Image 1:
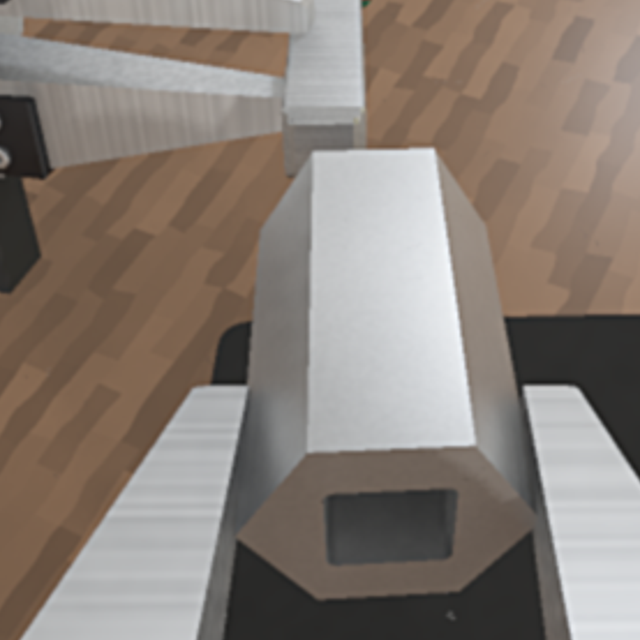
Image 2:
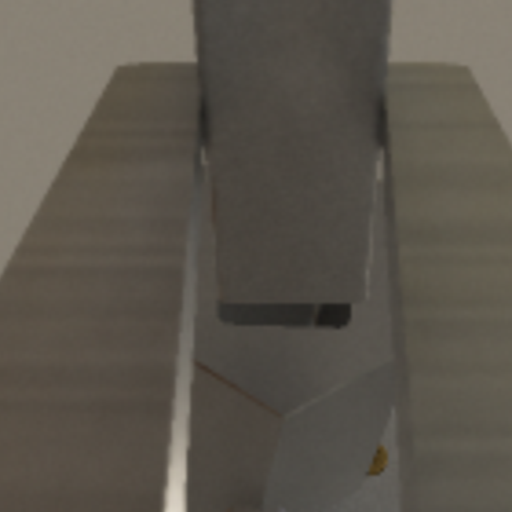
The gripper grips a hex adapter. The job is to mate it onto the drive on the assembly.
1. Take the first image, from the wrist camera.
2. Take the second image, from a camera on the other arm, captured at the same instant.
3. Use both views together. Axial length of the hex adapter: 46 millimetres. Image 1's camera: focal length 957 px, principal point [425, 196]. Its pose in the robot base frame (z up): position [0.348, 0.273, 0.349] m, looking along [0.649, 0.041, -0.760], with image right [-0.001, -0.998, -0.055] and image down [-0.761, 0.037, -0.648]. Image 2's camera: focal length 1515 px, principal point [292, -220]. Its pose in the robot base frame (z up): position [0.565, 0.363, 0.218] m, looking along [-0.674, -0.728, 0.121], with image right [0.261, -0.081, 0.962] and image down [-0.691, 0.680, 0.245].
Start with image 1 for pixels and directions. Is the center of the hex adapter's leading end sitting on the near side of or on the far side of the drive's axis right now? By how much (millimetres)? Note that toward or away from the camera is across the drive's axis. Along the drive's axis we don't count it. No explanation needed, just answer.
1 mm to the far side

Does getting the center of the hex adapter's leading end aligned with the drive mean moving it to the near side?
yes

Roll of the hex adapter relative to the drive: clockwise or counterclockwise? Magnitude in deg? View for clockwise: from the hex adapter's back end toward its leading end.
0°

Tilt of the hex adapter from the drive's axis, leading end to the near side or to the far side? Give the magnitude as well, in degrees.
5° to the near side

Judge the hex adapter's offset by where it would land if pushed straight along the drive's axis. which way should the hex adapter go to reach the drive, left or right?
left

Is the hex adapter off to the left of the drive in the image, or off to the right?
It's off to the right.
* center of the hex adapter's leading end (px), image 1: [373, 226]
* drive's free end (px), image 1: [324, 149]
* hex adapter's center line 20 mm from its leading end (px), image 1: [379, 337]
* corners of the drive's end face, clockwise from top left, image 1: [287, 119], [358, 118], [359, 177], [291, 178]
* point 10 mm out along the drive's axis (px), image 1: [323, 186]
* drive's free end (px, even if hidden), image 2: [292, 243]
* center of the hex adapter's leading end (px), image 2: [284, 261]
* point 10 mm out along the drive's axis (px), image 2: [292, 291]
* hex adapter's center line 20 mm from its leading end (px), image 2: [268, 339]
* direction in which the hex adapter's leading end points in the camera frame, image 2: [0.09, -0.66, -0.74]
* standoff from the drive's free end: 19 mm
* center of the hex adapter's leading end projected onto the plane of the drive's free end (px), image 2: [283, 171]
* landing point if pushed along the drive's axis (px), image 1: [370, 153]

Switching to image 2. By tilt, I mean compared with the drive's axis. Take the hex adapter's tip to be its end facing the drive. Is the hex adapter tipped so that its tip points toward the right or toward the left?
Its tip points toward the right.
